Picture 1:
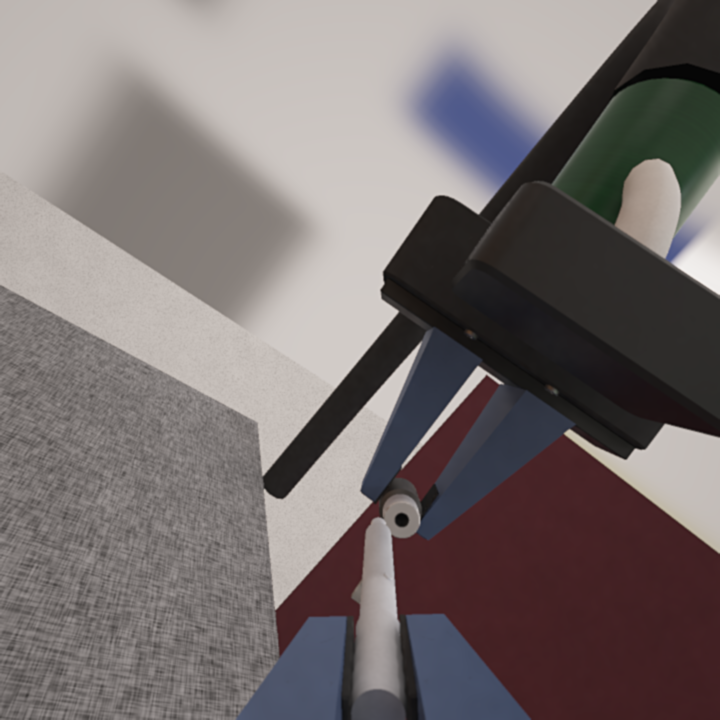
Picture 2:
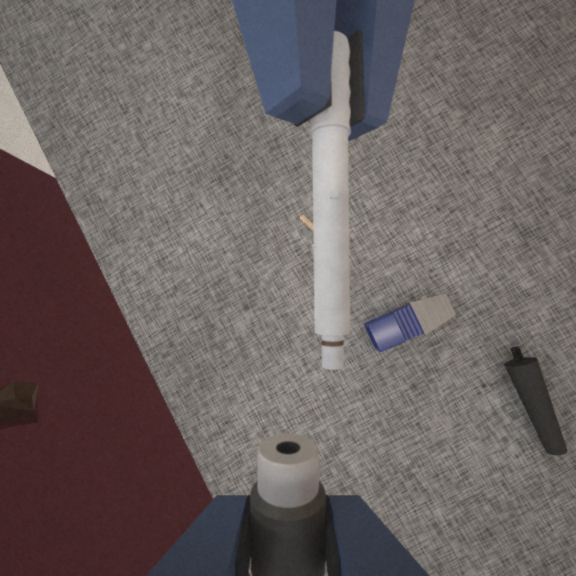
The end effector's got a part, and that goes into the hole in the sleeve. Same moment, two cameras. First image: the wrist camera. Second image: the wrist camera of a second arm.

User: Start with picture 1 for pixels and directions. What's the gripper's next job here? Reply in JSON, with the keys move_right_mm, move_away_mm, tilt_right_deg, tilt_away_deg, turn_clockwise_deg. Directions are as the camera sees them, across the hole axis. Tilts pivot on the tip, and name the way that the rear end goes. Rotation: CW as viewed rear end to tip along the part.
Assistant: {"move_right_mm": 7.7, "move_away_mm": 5.3, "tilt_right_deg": 0, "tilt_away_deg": -2, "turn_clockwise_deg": 0}

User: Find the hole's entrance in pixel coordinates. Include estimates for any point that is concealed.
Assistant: (401, 520)

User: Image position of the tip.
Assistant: (378, 524)

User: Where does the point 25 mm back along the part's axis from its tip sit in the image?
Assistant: (378, 566)

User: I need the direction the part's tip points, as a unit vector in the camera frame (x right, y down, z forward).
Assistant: [0.05, -0.01, 1.00]

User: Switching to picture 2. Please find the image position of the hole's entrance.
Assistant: (288, 447)

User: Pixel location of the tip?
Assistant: (332, 366)

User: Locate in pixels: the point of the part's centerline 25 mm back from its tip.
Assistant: (331, 247)

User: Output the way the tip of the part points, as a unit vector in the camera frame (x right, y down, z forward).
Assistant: [0.02, 1.00, 0.02]

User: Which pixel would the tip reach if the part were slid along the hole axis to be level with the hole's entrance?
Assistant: (332, 445)

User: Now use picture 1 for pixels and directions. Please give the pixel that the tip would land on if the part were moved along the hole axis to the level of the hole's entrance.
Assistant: (378, 506)
